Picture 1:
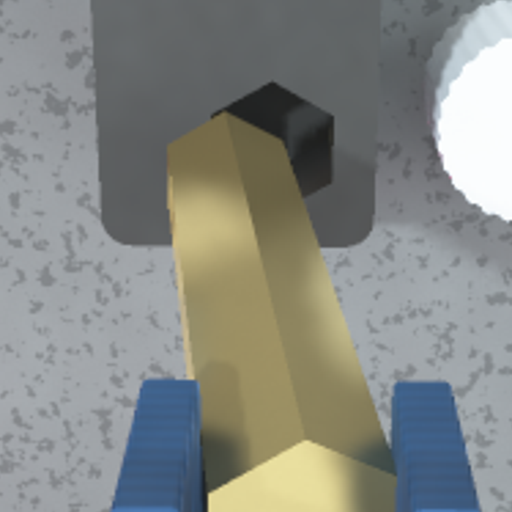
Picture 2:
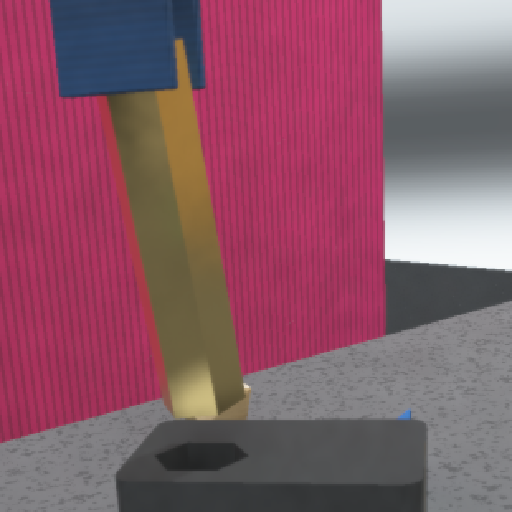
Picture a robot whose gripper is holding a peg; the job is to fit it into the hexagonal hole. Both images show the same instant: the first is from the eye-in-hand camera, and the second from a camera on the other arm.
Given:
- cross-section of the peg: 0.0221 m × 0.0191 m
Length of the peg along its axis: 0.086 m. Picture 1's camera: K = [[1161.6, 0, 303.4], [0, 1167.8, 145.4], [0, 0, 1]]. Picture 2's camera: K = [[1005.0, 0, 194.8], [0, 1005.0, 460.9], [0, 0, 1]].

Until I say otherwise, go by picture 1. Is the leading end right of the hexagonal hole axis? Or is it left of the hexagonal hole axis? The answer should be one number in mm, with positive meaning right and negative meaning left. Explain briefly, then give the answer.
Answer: Leading end at (225, 173), hexagonal hole at (272, 149)
Gap along the axis ≈ 12.4 mm
Pushed straight in, it lands at (229, 148)
Its miss has a component of 42.5 px left
Scale that way ≈ 5.65 px/mm
Offset = 42.5 / 5.65 = 7.5 mm
=> -7.5
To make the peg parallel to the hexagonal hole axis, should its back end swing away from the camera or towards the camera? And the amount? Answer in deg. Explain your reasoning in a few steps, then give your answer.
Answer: If it were straight, the peg would be seen about 21° from end-on
It's seen about 25° from end-on
Its back end leans 25 - 21 = 4° away from the camera, so its leading end points towards the camera
=> Towards, 4°
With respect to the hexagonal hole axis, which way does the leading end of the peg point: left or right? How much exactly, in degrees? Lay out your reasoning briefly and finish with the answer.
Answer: Leading end at (225, 173)
50 mm back along its center line: (261, 336)
If it were straight, that would be at (202, 311)
The difference has a component of 61.6 px right
At about 7.88 px/mm, that's 61.6 / 7.88 = 7.8 mm
Its back end leans asin(7.8 / 50) = 9° that way, so its leading end points left
=> Left, 9°
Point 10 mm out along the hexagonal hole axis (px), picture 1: (270, 168)
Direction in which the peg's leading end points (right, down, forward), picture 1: [-0.15, -0.39, 0.91]
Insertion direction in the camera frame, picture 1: [-0.01, -0.32, 0.95]
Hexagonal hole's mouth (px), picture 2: (201, 455)
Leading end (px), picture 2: (204, 400)
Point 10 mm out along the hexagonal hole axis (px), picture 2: (198, 418)
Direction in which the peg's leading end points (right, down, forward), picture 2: [0.18, 0.88, 0.44]
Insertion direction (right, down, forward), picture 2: [0.08, 0.94, 0.33]
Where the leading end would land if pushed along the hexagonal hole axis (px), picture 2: (207, 446)
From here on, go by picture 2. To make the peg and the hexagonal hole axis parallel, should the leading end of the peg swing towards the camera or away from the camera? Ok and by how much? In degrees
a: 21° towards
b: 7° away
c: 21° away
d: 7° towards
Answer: d
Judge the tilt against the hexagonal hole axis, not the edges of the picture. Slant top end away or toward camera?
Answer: away
